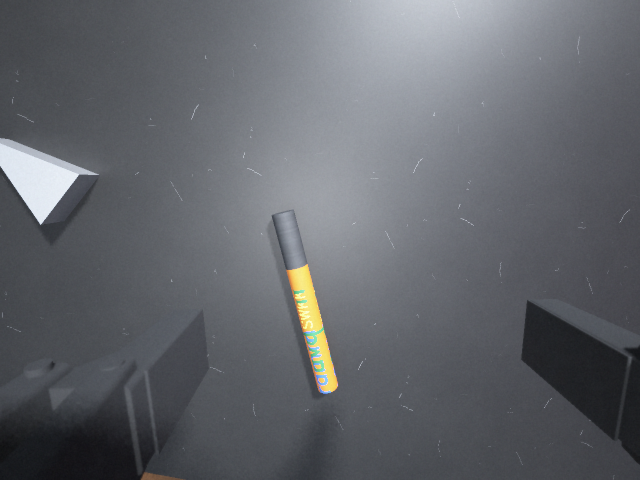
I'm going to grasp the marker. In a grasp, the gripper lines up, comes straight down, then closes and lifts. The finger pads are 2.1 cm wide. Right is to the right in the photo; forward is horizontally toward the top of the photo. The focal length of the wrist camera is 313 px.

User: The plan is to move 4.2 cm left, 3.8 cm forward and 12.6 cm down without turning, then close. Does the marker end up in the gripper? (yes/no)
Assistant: no
